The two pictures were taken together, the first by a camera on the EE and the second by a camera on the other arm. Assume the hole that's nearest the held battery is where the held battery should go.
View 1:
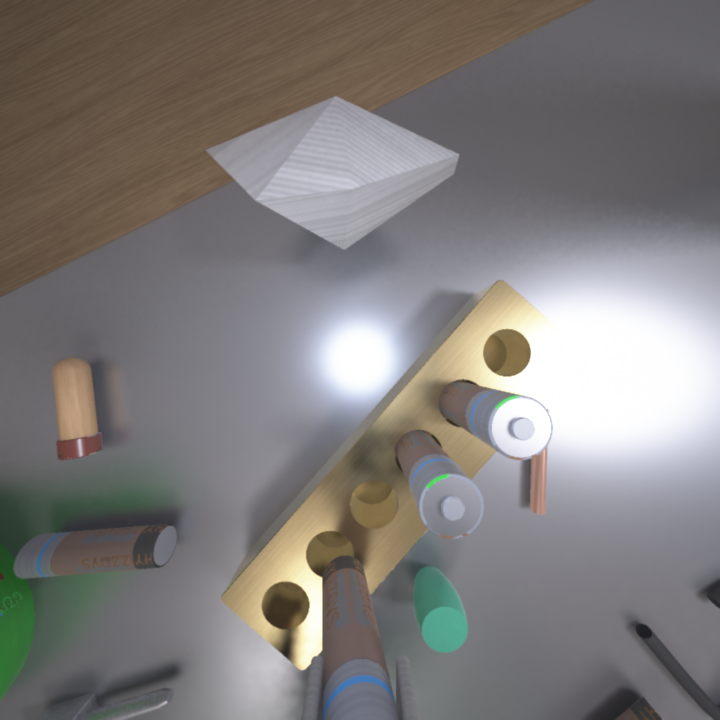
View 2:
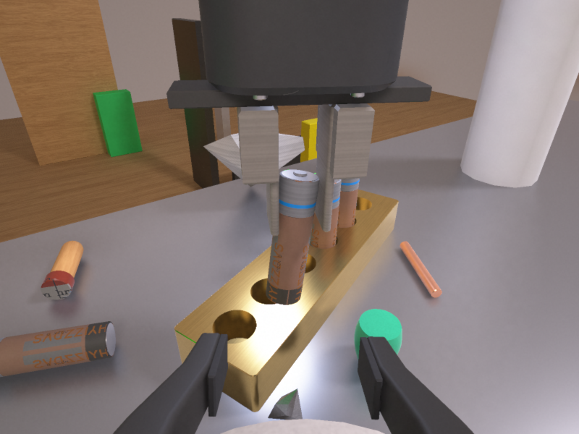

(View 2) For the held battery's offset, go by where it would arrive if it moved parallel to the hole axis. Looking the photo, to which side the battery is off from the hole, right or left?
Right
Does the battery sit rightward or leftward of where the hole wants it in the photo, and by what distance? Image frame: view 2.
Rightward, 7.0 mm
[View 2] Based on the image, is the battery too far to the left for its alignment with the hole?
No
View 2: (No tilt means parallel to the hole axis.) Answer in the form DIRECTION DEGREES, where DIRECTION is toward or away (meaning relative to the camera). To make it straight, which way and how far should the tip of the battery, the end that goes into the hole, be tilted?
away 8
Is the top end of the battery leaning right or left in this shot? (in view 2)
Right.
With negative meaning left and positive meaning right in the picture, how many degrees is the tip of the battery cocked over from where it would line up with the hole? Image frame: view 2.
-7°
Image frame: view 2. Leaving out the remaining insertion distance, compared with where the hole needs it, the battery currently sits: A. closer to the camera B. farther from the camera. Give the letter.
A
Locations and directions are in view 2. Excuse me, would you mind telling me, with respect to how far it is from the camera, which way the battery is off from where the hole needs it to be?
Too near the camera
